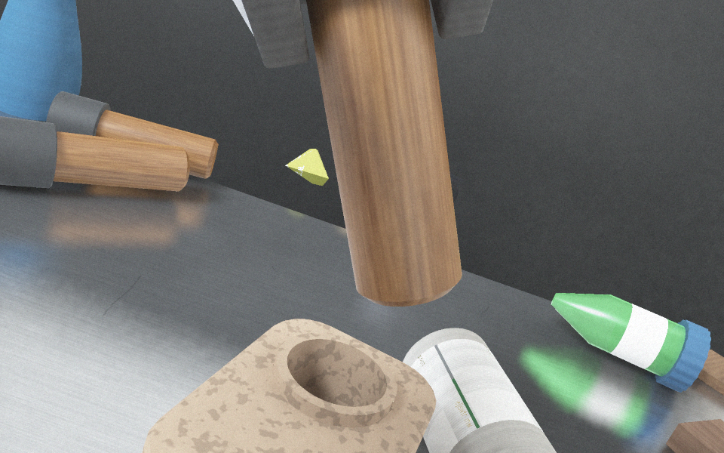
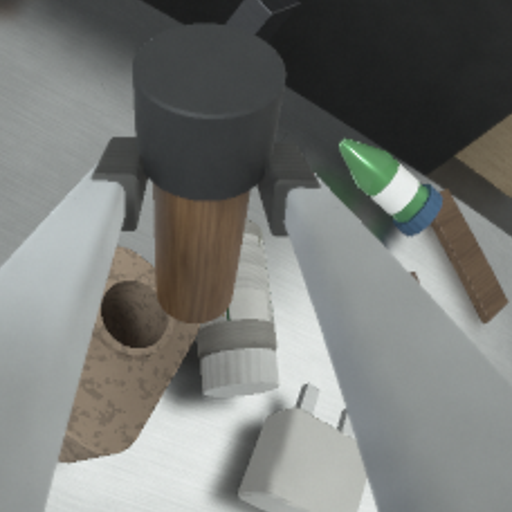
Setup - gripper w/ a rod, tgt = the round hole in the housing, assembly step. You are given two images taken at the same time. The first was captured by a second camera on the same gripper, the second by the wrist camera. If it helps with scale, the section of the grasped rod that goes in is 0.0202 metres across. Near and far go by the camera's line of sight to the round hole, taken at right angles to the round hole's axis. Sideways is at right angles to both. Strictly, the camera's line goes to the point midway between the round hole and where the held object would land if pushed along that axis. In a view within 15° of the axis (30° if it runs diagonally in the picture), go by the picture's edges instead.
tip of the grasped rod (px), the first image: (409, 287)
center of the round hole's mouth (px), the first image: (337, 370)
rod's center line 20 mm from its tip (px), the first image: (394, 186)
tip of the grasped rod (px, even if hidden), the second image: (194, 293)
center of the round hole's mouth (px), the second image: (134, 313)
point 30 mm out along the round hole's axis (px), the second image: (182, 277)
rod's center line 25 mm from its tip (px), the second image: (198, 238)
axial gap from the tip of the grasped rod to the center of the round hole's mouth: 21.1 mm
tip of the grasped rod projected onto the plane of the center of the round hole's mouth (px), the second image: (160, 316)
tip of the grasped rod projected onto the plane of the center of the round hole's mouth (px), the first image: (375, 375)

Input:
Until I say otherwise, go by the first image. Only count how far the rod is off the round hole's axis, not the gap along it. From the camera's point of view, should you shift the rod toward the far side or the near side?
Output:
The near side

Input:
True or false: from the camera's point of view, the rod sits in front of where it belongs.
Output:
False

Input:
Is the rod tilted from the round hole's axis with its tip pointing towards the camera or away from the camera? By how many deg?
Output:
0°

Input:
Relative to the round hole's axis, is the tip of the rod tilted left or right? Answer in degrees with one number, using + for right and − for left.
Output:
+27

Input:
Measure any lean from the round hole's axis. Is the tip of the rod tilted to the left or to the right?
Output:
The tip is tilted to the right.

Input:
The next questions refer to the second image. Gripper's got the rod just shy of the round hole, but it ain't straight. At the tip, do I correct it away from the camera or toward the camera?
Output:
Toward

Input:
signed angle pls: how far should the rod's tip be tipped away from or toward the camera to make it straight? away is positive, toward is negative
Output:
-14°

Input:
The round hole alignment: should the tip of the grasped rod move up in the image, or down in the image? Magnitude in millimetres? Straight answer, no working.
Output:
5.0 mm up

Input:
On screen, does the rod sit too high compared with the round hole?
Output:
No

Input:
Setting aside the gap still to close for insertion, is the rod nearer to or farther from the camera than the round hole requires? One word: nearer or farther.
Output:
farther

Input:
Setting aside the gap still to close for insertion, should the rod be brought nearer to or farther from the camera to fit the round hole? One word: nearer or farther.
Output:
nearer
